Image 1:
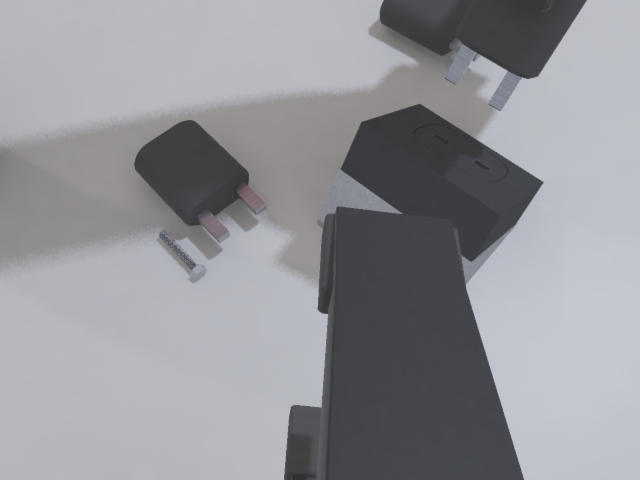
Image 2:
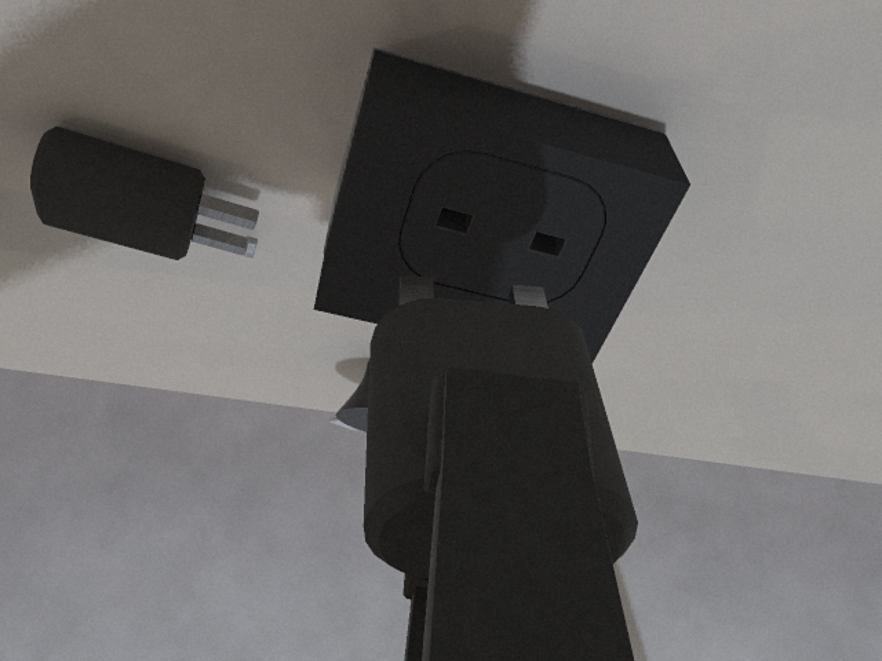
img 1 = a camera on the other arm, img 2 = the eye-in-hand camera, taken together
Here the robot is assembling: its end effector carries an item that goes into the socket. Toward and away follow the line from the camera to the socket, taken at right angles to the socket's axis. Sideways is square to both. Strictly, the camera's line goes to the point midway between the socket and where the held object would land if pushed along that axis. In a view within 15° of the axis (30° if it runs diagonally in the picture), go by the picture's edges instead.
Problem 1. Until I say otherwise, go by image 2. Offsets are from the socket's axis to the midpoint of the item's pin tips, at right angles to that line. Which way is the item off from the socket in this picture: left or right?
left
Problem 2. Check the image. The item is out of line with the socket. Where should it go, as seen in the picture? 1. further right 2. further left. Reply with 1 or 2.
1
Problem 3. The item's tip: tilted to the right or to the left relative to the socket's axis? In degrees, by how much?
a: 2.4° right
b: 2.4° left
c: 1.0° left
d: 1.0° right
b
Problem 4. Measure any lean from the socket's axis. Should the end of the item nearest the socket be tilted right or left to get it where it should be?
right
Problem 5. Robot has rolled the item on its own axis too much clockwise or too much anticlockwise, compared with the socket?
anticlockwise
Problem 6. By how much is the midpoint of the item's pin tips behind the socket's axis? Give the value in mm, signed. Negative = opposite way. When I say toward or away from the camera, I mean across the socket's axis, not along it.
-3.6
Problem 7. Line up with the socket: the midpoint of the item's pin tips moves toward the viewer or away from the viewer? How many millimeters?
Away, 3.6 mm
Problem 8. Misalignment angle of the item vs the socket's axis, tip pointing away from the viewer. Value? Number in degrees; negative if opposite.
+0.5
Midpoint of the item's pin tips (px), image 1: (472, 94)
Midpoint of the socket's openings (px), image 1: (461, 151)
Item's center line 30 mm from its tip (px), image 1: (510, 30)
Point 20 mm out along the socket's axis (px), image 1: (483, 112)
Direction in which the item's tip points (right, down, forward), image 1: [-0.38, 0.75, 0.55]
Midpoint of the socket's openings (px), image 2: (501, 233)
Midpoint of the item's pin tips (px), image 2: (470, 287)
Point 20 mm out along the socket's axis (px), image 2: (507, 285)
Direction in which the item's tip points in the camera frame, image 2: [-0.04, -0.62, 0.79]
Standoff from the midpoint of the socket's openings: 24.6 mm
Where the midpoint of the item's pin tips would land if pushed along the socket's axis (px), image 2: (467, 222)
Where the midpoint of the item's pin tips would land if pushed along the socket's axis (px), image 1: (447, 141)
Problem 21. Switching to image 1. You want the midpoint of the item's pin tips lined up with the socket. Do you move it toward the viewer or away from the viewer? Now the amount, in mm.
Toward, 2.6 mm
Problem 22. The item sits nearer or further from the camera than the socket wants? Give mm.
Further, 2.6 mm.
